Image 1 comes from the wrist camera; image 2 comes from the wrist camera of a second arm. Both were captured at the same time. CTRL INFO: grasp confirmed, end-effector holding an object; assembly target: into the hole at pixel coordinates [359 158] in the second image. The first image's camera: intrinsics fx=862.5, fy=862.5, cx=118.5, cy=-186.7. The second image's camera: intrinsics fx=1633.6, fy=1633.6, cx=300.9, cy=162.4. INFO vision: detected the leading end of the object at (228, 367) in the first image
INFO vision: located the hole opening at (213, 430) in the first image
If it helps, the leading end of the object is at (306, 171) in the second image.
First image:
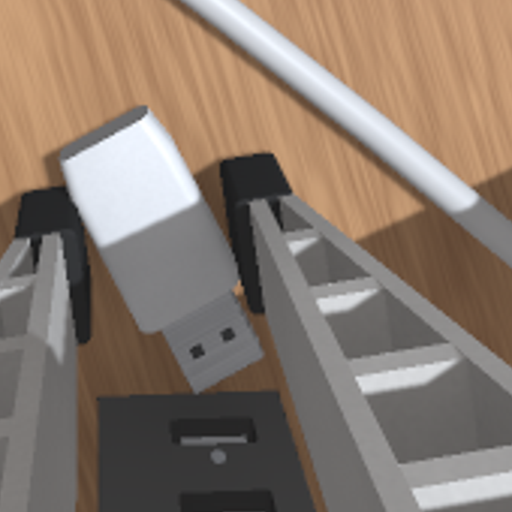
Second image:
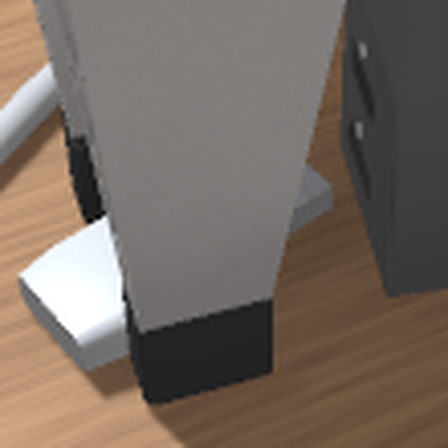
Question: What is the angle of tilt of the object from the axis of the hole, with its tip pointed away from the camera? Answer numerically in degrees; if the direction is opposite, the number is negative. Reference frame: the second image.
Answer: 18

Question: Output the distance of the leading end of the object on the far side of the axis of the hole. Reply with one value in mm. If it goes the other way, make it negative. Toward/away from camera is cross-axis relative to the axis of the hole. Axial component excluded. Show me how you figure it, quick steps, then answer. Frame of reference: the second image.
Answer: The second image: tip at (306, 171), hole at (359, 158)
The first image: tip at (228, 367), hole at (213, 430)
Let g be the gap along the axis, d the offset away from the second image's camera, and s the offset downward in the second image
s ≈ 0.8 mm
In the second image it looks 7.4 mm out along the axis: 0.98 g + 0.17 d = 7.4
In the first image it looks 2.4 mm across the axis (right is positive): 0.59 d - 0.81 s = 2.4
Solving: g = 6.7 mm, d = 5.2 mm
Answer: 5.2

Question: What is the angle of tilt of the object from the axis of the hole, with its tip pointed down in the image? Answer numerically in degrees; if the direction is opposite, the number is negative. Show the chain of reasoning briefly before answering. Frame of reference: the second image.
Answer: Tip at (306, 171)
30 mm back along its center line: (122, 280)
If it were straight, that would be at (85, 202)
The difference has a component of 81.4 px down in the image
At about 7.65 px/mm, that's 81.4 / 7.65 = 10.6 mm
Its tail end leans asin(10.6 / 30) = 21° that way, so its tip points up in the image
Answer: -21

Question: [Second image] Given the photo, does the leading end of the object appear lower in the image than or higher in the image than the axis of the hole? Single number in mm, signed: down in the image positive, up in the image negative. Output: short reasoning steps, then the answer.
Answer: Tip at (306, 171), hole at (359, 158)
Gap along the axis ≈ 6.6 mm
Pushed straight in, it lands at (353, 165)
Its miss has a component of 5.7 px down in the image
Scale that way ≈ 7.42 px/mm
Offset = 5.7 / 7.42 = 0.8 mm
Answer: 0.8
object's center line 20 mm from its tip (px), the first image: (166, 252)
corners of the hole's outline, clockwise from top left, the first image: (169, 419), (252, 416), (258, 441), (172, 445)
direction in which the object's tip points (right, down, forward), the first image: [0.47, 0.88, -0.01]
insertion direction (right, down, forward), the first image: [0.01, 1.00, 0.02]
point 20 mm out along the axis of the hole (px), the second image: (210, 178)
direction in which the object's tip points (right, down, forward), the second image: [0.78, -0.46, 0.41]
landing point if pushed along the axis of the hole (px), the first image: (228, 409)
